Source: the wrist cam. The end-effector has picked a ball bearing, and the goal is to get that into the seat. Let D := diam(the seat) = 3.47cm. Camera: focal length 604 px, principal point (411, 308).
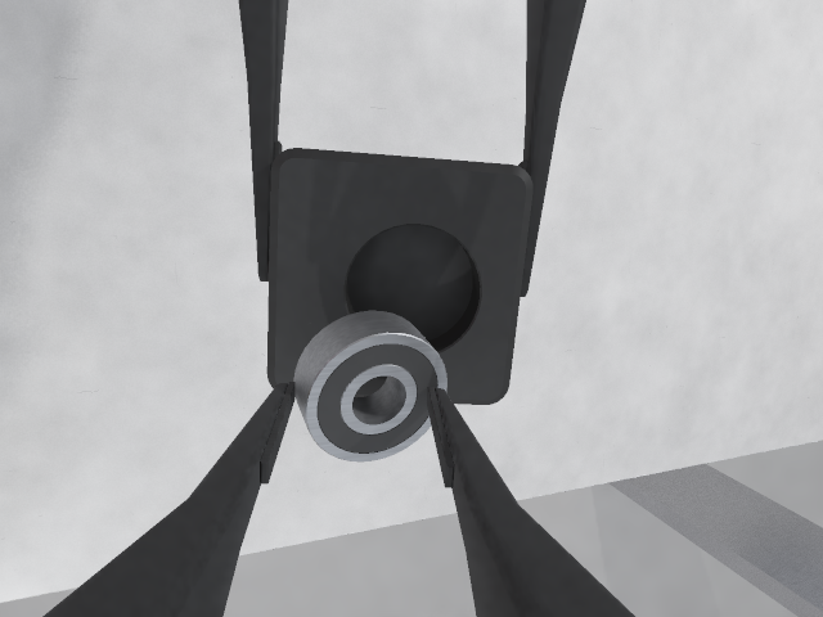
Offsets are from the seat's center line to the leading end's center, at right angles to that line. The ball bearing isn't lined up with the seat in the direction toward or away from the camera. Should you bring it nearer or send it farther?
Nearer
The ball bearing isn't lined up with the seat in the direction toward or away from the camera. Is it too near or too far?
Too far
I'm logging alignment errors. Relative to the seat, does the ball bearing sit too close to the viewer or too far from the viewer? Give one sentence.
It sits too far from the viewer.
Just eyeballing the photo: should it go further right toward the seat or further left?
It should go further right.
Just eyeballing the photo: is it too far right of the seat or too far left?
It's too far left.
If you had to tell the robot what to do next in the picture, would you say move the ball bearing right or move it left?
I'd say move it right.
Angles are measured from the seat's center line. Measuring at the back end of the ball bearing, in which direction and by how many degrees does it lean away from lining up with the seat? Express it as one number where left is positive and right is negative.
-17°
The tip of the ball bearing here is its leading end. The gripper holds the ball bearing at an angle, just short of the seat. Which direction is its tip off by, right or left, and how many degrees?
Left, 17 degrees
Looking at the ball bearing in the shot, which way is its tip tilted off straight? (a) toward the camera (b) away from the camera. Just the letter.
a
